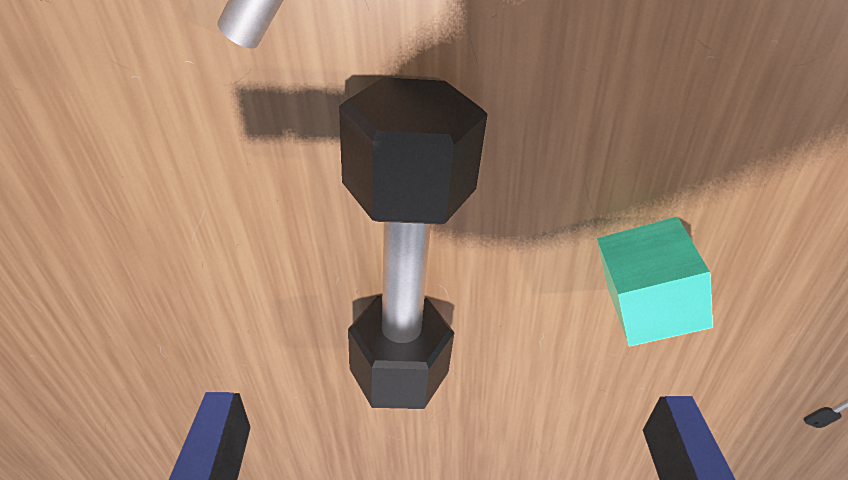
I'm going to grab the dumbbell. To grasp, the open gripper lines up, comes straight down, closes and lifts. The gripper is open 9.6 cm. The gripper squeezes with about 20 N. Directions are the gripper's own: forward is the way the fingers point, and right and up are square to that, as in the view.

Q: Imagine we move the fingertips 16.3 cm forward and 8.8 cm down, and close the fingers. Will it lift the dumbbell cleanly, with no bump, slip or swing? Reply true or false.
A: true
